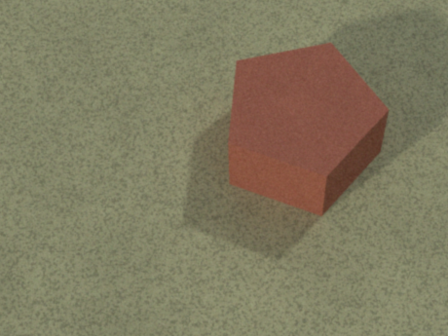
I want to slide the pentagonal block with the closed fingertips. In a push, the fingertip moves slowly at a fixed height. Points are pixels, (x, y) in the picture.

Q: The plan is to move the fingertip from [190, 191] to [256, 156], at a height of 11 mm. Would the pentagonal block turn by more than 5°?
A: No
